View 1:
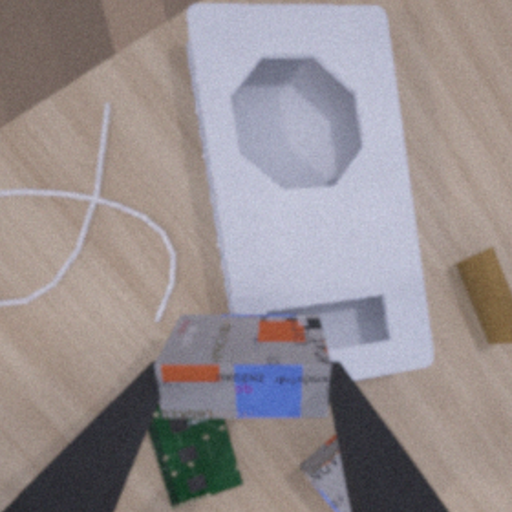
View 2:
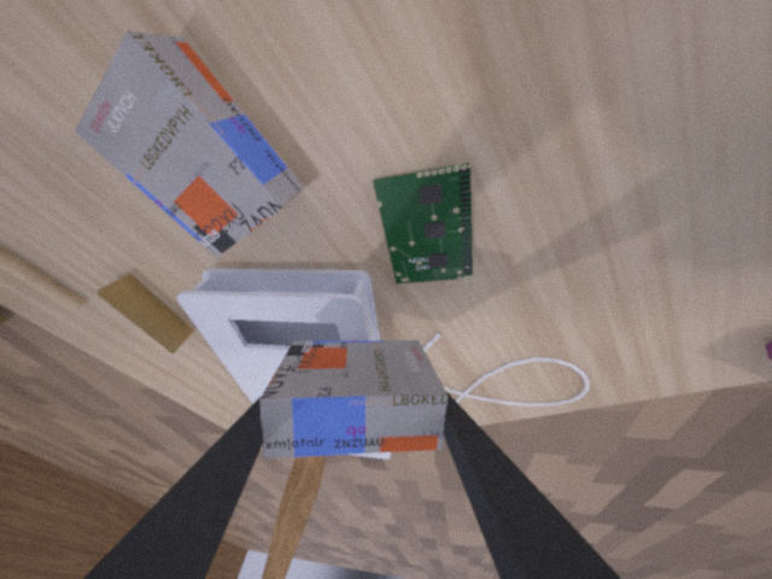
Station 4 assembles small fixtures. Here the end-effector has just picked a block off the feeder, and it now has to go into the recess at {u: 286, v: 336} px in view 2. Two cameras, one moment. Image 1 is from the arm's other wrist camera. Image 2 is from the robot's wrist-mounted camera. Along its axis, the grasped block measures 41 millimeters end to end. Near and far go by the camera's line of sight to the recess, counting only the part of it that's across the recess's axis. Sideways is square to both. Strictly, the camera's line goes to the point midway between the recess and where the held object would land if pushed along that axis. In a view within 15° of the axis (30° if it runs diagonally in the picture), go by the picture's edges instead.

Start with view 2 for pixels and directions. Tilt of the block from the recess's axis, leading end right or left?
left
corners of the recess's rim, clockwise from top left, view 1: (266, 311), (384, 294), (390, 340), (274, 359)
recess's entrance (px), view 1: (330, 326)
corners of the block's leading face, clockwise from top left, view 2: (294, 341), (417, 340), (415, 378), (296, 381)
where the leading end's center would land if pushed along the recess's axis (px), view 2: (362, 341)
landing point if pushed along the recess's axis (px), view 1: (246, 337)
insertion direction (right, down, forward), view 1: [-0.21, -0.02, 0.98]
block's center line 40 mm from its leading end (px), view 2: (356, 424)
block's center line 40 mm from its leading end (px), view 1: (244, 390)
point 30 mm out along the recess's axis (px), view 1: (358, 320)
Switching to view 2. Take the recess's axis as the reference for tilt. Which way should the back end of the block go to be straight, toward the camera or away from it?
Away from the camera, by 30°.
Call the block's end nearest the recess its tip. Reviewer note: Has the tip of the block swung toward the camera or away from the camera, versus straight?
The tip has swung 30° away from the camera.
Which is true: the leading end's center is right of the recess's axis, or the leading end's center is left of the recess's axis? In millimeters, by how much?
right, 33.7 mm
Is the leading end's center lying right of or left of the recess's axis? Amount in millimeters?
right, 33.7 mm
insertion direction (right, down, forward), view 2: [0.14, -0.62, 0.77]
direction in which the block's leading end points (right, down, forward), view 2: [-0.10, -0.21, 0.97]
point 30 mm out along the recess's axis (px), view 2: (255, 392)
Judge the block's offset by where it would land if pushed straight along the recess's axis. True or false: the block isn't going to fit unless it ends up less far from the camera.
False
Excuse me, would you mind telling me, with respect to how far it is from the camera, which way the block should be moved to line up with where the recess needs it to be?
Farther from the camera
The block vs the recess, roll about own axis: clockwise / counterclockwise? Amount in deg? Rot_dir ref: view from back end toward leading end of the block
clockwise, 6°
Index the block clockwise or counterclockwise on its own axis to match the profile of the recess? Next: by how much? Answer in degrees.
counterclockwise, 6°
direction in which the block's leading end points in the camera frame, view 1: [0.00, -0.48, 0.88]
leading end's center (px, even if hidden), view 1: (250, 336)
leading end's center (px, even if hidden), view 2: (357, 360)
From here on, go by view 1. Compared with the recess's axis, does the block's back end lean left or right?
left
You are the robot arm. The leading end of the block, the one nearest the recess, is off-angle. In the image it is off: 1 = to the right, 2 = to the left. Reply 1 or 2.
1
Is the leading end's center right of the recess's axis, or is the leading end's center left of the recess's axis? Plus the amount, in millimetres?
left, 37.2 mm
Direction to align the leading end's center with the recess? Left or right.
right
